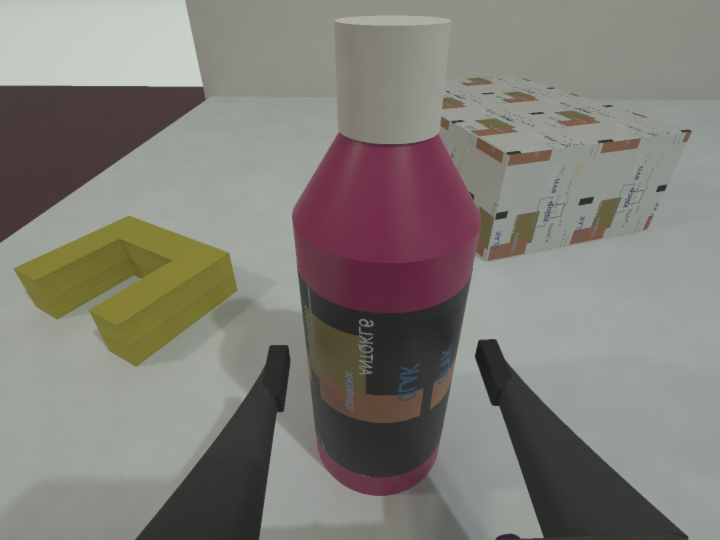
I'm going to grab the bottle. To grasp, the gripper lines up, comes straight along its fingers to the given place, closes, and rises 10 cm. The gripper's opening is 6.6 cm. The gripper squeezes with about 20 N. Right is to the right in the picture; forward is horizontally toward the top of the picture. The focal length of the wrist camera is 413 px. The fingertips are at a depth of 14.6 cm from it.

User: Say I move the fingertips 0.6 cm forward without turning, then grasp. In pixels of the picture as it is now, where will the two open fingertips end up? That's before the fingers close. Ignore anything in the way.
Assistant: (292, 340) and (472, 335)

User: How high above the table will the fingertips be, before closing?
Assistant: 7.1 cm

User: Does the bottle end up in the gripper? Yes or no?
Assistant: Yes

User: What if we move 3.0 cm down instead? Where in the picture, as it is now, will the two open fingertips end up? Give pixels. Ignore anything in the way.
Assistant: (297, 406) and (464, 400)

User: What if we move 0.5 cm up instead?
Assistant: (288, 342) and (478, 337)

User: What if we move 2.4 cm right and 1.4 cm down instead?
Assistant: (359, 379) and (535, 374)

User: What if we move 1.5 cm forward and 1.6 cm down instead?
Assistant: (298, 353) and (461, 348)

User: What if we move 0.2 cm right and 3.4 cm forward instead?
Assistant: (304, 293) and (461, 289)

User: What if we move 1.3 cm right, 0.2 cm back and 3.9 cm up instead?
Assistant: (318, 265) and (541, 261)

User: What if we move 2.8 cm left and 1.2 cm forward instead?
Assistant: (219, 329) and (394, 325)

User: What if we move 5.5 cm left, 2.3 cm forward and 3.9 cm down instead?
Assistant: (182, 376) and (329, 372)
